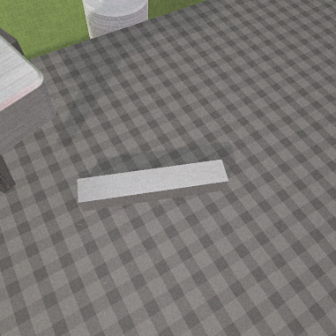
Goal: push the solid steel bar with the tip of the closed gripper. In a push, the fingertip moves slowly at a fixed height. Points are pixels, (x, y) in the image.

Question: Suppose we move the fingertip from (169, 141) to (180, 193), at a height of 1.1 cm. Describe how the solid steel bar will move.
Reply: It slides, and turns clockwise by about 25° (seen from above).
